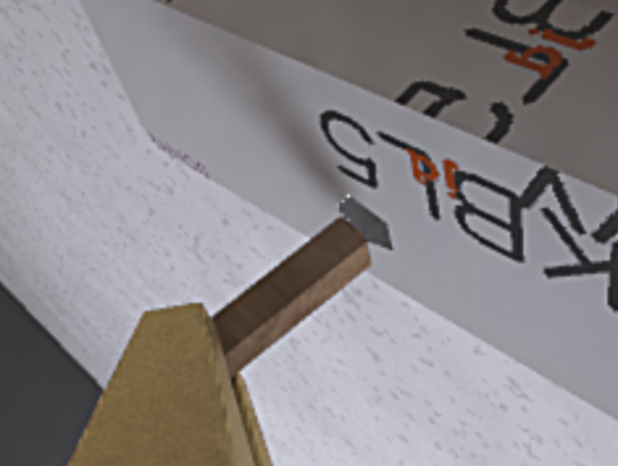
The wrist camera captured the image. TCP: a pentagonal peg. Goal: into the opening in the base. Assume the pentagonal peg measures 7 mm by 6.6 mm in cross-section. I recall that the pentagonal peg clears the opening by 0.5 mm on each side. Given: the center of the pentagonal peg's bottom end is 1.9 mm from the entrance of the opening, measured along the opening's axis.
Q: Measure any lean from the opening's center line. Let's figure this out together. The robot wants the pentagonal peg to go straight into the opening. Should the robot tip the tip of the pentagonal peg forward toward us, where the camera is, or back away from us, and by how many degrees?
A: Back away from us, 4 degrees.
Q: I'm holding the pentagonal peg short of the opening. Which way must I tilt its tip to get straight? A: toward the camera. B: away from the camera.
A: B
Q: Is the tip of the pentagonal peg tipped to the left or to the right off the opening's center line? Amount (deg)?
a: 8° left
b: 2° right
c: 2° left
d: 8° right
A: d
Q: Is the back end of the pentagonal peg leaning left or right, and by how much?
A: Left, 8°
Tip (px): (354, 237)
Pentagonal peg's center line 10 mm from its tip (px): (287, 290)
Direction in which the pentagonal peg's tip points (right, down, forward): [0.79, -0.58, 0.21]
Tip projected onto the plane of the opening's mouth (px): (364, 226)
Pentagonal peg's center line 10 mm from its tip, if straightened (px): (297, 298)
